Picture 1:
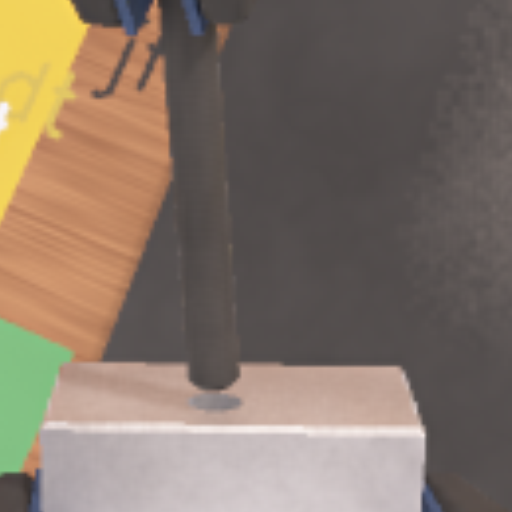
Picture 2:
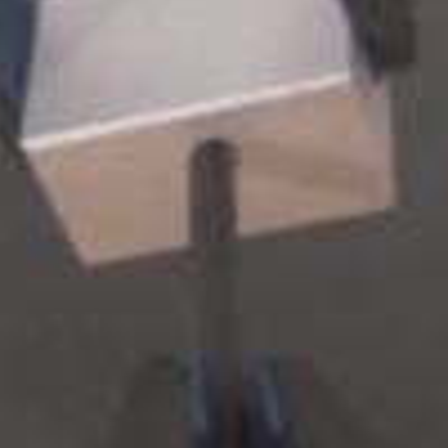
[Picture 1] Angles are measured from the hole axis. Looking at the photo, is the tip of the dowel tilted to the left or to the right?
To the right.
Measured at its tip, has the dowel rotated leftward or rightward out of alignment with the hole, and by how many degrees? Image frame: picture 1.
Rightward, 5°
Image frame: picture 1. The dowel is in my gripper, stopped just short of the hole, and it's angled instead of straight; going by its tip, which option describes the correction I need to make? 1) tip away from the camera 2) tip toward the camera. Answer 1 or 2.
2
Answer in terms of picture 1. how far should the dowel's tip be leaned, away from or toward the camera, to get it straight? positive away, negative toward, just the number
-4°
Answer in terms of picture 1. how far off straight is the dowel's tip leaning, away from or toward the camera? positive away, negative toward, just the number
+4°
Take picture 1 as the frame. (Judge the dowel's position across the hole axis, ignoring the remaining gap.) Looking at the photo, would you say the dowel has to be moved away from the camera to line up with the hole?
Yes
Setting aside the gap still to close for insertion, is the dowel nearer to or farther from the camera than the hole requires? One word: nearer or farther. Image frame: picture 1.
nearer
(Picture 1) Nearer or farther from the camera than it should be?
nearer
